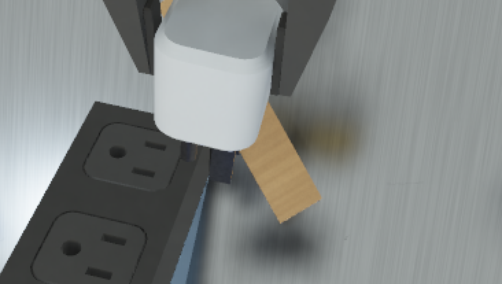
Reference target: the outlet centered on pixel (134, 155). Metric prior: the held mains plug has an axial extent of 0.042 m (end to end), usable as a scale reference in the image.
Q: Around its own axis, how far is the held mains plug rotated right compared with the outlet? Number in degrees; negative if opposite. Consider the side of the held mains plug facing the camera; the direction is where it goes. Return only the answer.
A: 1

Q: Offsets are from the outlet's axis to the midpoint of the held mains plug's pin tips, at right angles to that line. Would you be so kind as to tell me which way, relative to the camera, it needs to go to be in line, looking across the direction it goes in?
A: Away from the camera

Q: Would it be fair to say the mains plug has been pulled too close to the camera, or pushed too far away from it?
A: pulled

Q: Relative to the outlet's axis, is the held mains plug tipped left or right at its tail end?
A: Right

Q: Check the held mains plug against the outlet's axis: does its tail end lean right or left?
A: Right

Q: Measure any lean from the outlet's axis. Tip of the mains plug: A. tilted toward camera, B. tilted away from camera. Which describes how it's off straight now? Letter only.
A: A

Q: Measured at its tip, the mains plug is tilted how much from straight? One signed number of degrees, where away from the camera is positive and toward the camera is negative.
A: -2°
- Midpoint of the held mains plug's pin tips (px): (207, 162)
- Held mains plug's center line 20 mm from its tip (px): (213, 103)
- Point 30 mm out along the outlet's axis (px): (125, 75)
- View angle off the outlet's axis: 47°
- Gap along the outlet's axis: 15.5 mm
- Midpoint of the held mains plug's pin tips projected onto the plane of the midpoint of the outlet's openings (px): (206, 198)
